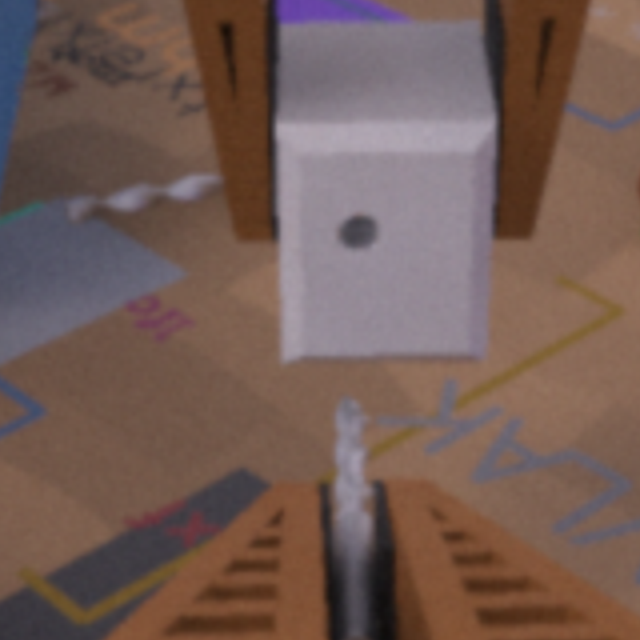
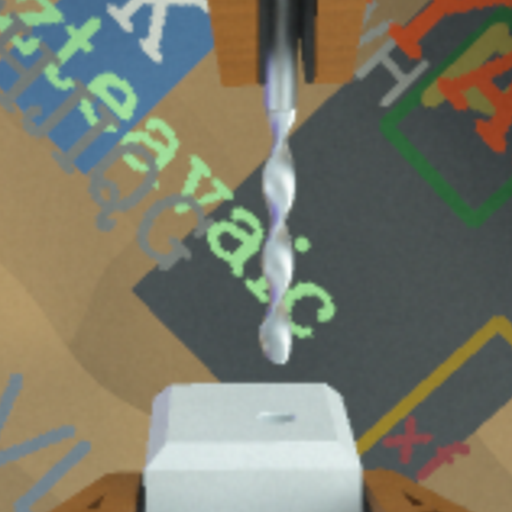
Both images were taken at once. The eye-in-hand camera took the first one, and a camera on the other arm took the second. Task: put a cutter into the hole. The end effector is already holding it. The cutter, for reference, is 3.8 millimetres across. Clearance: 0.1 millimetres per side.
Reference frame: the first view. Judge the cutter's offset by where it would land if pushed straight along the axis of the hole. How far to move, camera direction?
20 mm toward the camera.

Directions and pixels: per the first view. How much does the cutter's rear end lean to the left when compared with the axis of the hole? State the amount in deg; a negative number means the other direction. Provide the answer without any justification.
0

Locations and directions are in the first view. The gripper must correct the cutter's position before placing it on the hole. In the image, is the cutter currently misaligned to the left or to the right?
To the left

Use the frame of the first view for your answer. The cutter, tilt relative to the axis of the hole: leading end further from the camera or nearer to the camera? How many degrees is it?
Further, 11°
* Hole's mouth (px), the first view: [359, 234]
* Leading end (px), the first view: [353, 410]
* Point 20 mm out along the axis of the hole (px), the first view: [362, 333]
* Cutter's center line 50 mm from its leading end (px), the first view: [356, 625]
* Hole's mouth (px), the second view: [276, 417]
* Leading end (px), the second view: [275, 358]
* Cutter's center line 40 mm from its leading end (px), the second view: [281, 15]
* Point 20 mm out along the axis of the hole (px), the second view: [276, 230]
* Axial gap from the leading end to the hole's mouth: 1 mm
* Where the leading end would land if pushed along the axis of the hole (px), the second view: [275, 369]
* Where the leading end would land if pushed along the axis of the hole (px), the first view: [353, 404]
